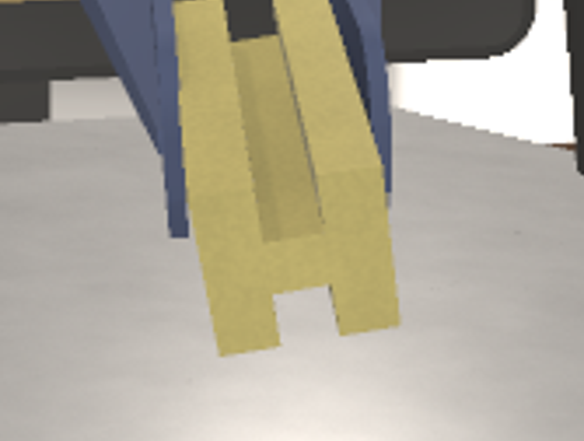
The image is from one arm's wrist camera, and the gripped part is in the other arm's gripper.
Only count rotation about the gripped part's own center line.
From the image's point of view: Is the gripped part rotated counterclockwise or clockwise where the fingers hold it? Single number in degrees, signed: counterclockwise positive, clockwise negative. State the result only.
7
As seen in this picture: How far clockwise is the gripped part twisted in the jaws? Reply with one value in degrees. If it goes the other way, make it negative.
-7
